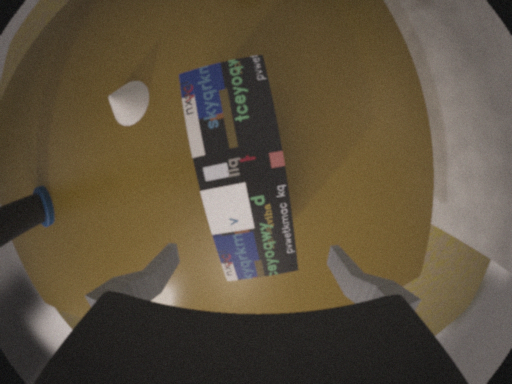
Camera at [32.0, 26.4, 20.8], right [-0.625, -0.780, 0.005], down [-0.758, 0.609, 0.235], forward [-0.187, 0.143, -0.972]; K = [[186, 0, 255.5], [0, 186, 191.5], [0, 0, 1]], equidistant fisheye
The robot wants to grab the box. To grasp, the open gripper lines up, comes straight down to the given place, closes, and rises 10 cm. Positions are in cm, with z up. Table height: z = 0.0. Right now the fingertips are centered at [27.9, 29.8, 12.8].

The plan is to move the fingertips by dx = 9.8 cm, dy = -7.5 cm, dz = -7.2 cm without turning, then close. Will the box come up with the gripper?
No.

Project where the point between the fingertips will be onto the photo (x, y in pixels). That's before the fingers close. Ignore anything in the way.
[251, 67]

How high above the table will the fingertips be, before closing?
5.6 cm

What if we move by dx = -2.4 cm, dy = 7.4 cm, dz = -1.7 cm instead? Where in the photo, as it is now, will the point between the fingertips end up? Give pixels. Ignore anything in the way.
[199, 309]

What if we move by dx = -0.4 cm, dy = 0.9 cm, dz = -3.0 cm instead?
[247, 242]

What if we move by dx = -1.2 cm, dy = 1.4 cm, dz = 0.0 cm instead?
[246, 283]

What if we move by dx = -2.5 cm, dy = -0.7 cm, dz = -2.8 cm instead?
[285, 252]
